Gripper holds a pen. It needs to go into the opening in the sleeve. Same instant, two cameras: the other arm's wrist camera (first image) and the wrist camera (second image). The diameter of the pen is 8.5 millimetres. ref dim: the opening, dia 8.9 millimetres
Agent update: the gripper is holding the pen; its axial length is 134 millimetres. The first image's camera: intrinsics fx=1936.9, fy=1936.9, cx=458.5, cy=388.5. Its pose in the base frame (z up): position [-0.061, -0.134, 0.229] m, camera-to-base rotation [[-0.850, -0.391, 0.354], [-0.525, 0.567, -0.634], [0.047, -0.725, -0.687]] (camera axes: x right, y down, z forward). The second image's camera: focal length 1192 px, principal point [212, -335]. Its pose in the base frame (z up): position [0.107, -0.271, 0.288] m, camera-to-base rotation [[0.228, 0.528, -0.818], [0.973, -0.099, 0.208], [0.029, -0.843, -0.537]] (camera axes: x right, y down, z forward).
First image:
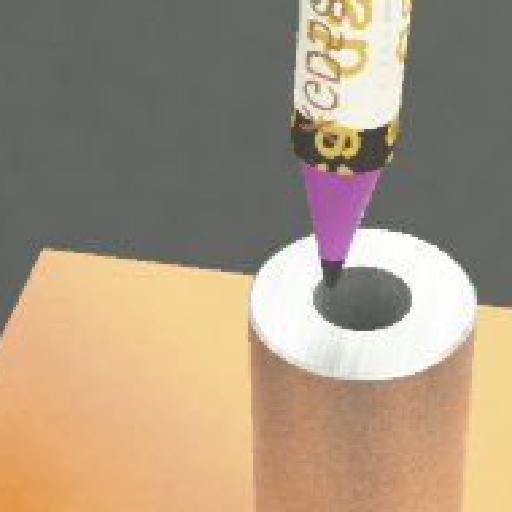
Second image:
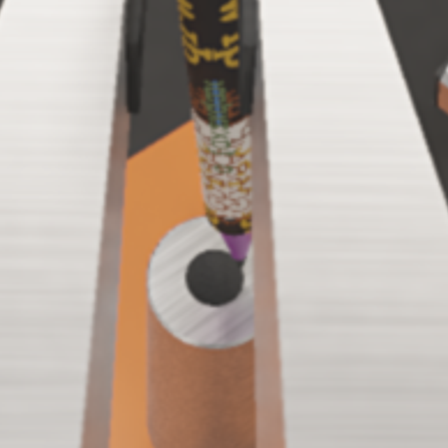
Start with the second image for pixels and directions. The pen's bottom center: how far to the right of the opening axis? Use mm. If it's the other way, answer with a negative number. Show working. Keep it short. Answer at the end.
Bottom at [241, 265], opening at [214, 277]
Gap along the axis ≈ 3.4 mm
Pushed straight in, it lands at [240, 278]
Its miss has a component of 25.5 px to the right
Scale that way ≈ 6.73 px/mm
Offset = 25.5 / 6.73 = 3.8 mm
Answer: 3.8
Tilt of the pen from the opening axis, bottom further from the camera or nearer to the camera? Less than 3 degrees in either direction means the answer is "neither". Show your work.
Bottom at [241, 265]
50 mm back along its center line: [217, 37]
If it were straight, that would be at [257, 36]
The difference has a component of 3.5 px nearer to the camera
At about 6.4 px/mm, that's 3.5 / 6.4 = 0.5 mm
Its upper end leans asin(0.5 / 50) = 1° that way, so its bottom points further from the camera
Answer: neither
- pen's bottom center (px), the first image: [329, 286]
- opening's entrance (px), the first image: [362, 298]
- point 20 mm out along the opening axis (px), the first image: [365, 112]
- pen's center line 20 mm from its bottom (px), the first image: [348, 85]
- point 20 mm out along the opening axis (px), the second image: [218, 196]
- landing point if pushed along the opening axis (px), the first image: [329, 316]
